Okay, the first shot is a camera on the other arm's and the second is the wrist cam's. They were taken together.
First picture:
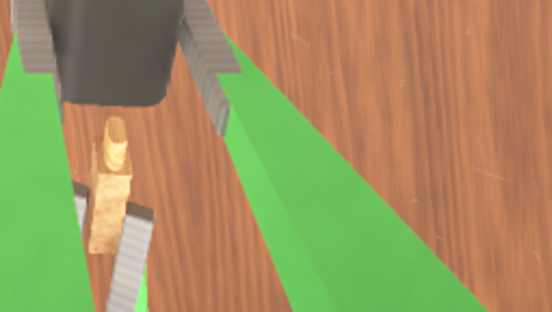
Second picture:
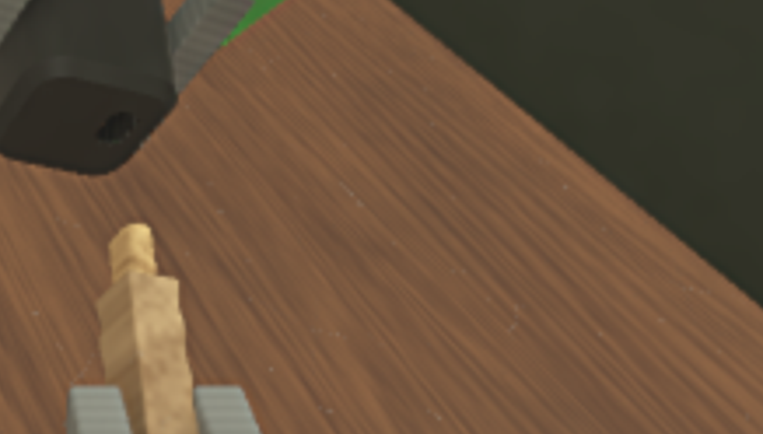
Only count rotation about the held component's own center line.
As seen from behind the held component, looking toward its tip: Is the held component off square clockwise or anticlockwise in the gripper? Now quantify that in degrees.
19° clockwise
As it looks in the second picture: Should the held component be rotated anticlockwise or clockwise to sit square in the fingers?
anticlockwise
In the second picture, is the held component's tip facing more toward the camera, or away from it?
away
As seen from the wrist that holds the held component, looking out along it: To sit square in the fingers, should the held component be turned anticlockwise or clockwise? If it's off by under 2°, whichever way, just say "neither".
anticlockwise
